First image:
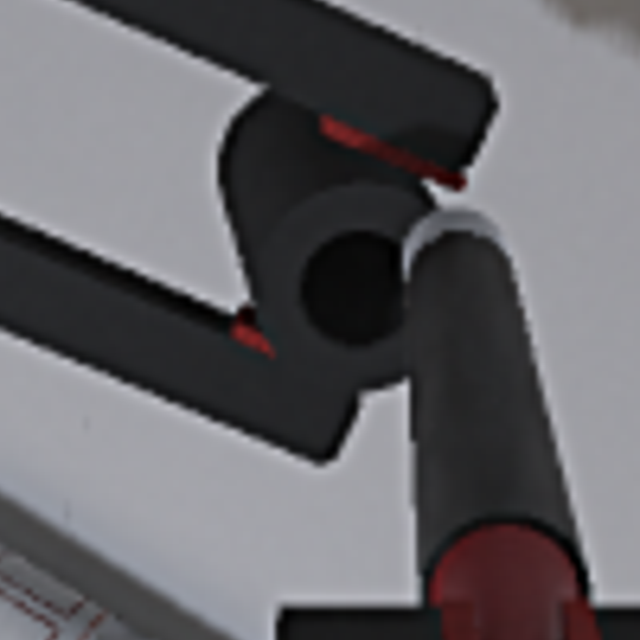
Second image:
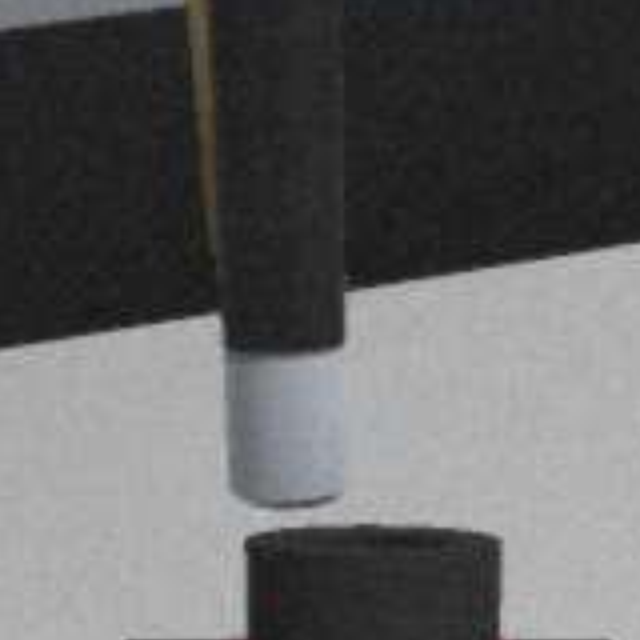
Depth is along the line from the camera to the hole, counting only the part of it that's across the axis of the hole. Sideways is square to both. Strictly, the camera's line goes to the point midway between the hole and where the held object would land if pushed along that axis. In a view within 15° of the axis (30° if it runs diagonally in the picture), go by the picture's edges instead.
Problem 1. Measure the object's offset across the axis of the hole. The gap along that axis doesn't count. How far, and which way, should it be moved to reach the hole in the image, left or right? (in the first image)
10.6 mm left
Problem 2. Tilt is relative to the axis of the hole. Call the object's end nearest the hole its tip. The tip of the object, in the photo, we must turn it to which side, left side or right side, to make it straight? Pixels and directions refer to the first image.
left
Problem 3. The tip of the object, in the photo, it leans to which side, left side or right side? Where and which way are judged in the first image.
right
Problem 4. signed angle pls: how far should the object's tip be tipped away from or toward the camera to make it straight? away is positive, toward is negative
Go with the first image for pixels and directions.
-8.1°
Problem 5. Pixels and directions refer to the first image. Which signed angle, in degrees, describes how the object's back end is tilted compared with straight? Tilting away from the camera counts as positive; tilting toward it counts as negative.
-8.1°
